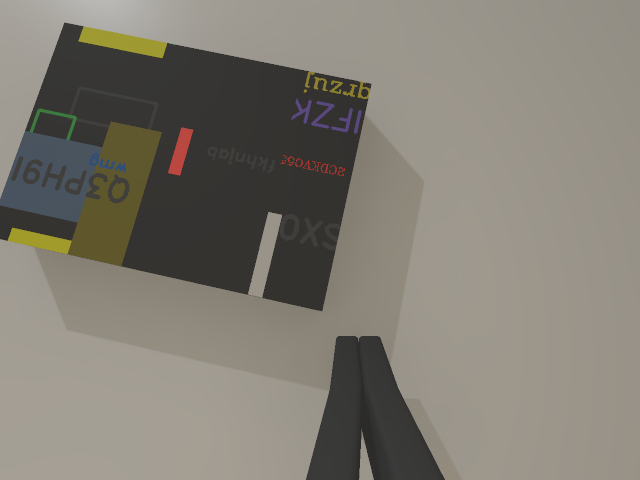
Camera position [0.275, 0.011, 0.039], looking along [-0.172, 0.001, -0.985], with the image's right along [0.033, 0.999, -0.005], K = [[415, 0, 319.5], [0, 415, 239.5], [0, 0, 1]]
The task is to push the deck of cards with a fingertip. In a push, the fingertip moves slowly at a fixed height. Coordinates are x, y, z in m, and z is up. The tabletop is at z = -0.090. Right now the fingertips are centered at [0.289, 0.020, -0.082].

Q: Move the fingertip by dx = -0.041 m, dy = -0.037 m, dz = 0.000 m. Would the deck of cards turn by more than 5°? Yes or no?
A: No
